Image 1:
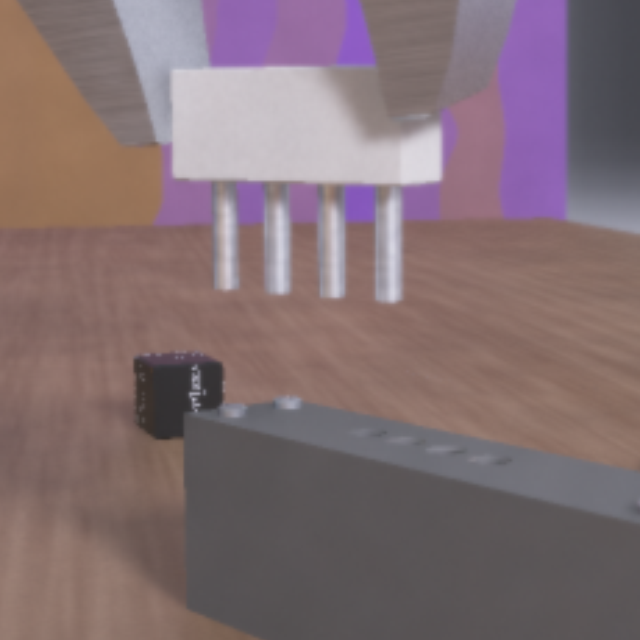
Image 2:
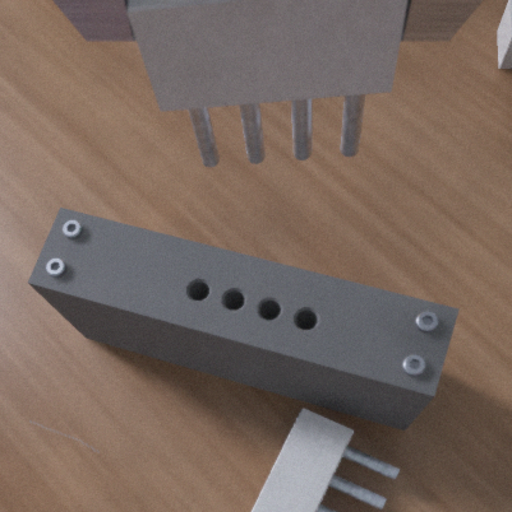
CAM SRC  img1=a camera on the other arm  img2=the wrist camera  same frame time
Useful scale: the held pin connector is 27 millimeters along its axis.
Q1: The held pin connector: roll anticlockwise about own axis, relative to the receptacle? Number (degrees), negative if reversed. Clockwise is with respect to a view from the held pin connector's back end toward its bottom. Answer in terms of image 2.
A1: 19
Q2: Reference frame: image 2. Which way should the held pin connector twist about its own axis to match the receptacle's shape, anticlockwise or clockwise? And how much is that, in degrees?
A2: Clockwise, 19 degrees
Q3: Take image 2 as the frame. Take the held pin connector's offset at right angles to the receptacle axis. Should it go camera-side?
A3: Yes.
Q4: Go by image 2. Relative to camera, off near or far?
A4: Far
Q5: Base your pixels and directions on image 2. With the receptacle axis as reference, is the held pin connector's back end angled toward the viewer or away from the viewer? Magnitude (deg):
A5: Away, 1 degree
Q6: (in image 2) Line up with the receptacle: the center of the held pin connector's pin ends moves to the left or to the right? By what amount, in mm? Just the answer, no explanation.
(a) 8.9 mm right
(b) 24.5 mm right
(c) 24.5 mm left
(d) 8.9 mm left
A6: d
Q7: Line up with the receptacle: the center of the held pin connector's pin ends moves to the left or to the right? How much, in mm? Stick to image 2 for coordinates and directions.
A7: Left, 8.9 mm
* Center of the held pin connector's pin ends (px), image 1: (304, 294)
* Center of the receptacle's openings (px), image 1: (425, 445)
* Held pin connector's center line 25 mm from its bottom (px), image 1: (302, 87)
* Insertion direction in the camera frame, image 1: [0.01, 1.00, 0.08]
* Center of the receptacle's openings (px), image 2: (251, 304)
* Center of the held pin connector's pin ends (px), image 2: (279, 154)
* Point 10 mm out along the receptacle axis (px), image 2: (246, 278)
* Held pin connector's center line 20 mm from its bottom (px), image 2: (269, 31)
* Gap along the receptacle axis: 20.7 mm
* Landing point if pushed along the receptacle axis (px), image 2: (284, 231)
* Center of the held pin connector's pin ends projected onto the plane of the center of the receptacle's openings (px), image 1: (306, 462)
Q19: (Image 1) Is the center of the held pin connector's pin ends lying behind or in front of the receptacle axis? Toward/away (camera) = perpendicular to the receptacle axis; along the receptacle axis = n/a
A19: In front
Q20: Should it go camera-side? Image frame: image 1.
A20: No.
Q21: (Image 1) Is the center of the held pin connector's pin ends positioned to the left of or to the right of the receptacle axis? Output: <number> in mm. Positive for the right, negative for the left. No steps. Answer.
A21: -14.9
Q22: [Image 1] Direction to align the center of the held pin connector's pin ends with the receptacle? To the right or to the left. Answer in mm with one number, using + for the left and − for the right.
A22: -14.9
